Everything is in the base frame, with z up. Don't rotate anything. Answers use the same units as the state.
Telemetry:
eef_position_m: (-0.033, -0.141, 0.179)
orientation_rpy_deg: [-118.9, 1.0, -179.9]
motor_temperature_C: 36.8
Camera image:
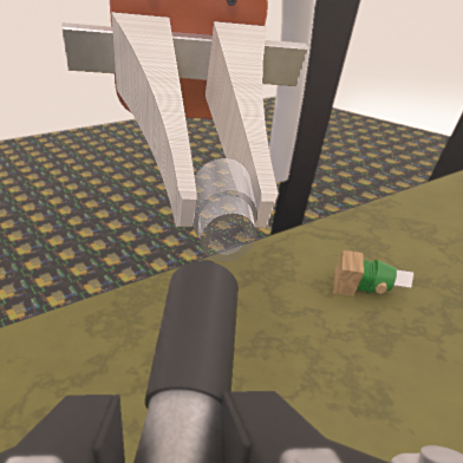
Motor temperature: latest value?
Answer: 36.8 C

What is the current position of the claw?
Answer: (-0.033, -0.141, 0.179)
